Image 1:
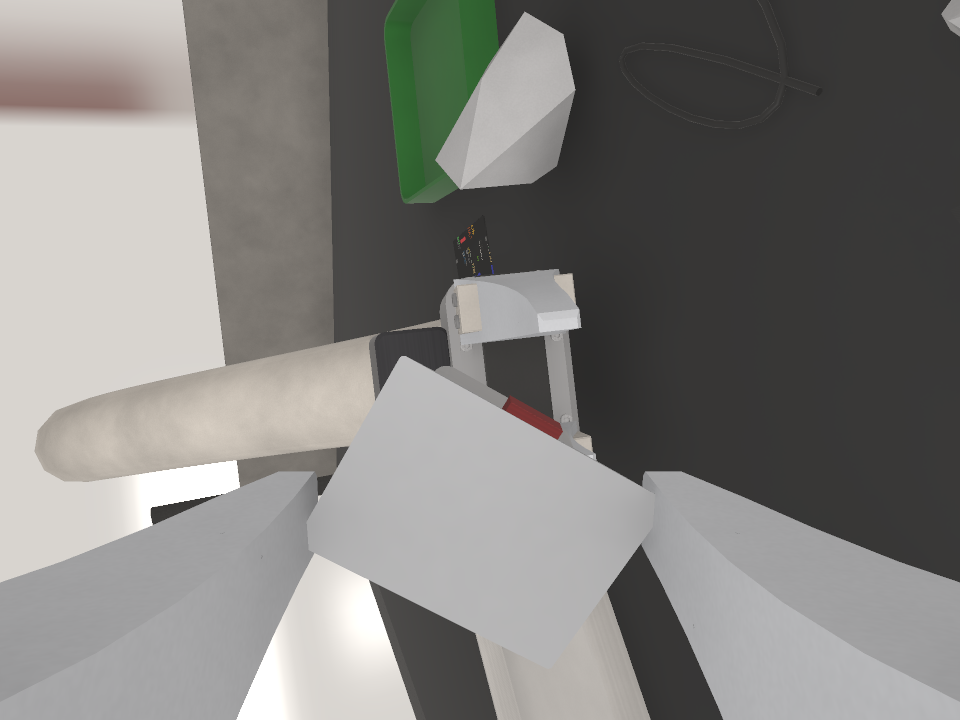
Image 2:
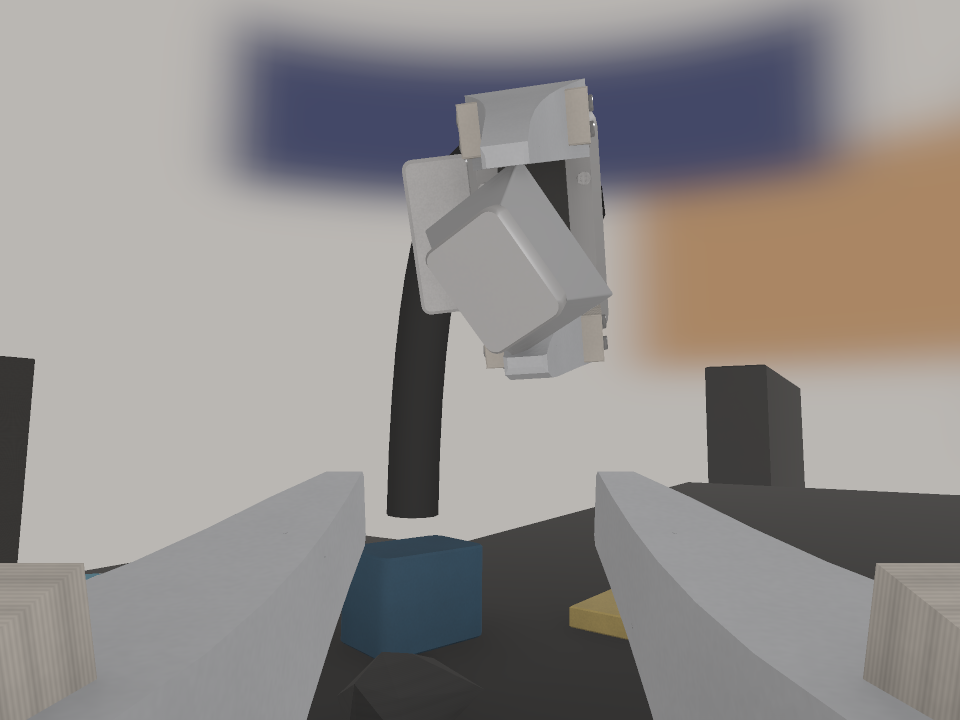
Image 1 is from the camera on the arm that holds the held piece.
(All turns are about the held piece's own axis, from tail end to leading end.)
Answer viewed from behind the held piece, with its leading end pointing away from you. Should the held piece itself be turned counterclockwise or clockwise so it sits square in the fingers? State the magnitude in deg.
30° counterclockwise
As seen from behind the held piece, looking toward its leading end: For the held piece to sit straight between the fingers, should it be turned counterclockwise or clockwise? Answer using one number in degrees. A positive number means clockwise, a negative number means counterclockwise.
-30
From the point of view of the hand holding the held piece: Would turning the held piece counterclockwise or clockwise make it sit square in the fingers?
counterclockwise
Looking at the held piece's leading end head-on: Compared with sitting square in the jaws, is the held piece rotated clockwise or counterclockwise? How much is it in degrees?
30° counterclockwise
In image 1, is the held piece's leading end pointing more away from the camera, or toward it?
away
